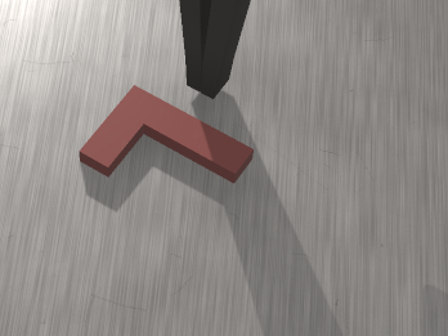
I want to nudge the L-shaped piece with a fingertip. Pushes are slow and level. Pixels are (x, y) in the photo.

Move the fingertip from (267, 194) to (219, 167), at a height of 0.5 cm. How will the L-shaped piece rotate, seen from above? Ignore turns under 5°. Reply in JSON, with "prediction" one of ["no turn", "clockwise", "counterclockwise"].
{"prediction": "no turn"}
